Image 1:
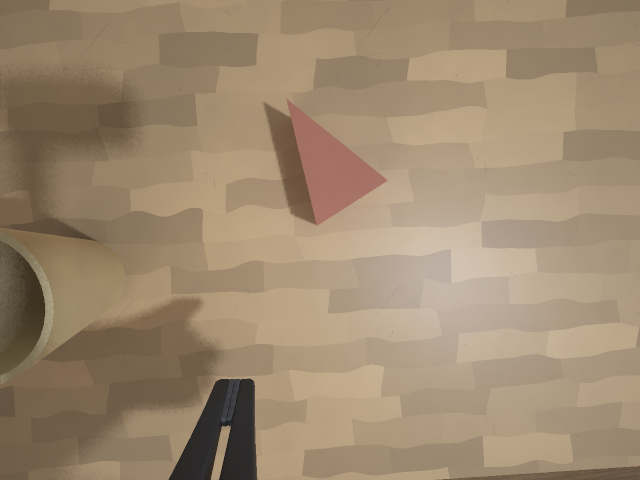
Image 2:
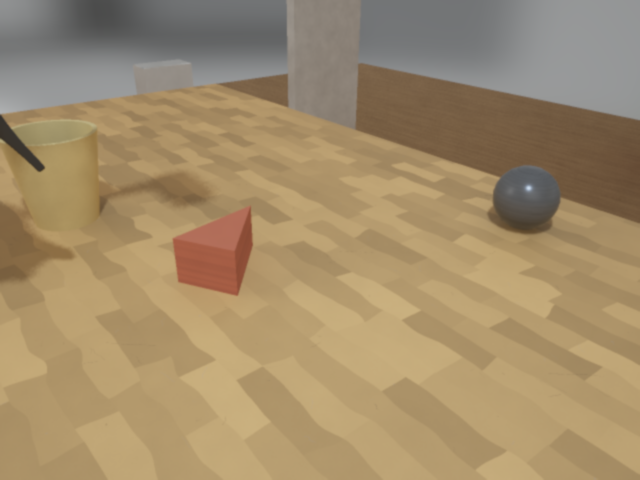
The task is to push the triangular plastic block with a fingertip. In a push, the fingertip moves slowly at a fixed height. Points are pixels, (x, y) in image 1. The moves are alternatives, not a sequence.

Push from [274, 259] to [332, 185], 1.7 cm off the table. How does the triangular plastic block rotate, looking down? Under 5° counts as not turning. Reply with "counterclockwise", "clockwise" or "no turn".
counterclockwise

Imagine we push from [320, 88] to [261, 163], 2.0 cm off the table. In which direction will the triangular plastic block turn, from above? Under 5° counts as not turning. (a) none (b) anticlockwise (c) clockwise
b

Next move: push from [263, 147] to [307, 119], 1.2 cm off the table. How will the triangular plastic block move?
It slides, and turns clockwise by about 30° (seen from above).

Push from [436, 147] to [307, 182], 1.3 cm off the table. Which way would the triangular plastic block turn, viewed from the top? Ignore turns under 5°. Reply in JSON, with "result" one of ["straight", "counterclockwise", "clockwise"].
{"result": "clockwise"}

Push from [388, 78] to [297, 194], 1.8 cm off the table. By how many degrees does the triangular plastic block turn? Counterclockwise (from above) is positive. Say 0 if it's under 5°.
41

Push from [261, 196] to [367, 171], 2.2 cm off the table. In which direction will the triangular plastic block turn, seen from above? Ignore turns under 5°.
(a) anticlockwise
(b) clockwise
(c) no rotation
a

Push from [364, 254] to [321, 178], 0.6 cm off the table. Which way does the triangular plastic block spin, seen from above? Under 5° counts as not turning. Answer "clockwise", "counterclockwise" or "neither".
clockwise

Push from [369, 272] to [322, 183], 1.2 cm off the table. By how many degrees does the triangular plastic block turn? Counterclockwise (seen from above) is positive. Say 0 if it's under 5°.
-28
